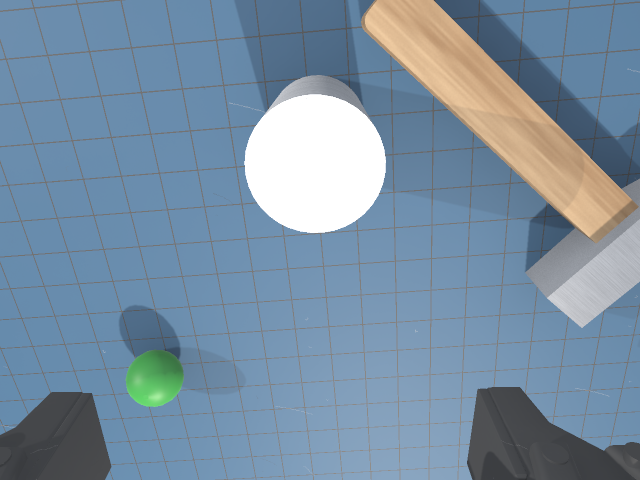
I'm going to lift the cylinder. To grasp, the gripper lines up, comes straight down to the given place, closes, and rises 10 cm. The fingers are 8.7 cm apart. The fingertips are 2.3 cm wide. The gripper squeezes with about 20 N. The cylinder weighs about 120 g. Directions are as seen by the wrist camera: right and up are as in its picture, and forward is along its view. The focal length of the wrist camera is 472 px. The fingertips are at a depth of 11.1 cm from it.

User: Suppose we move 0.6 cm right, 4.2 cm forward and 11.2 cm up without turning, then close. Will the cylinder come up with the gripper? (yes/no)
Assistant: no
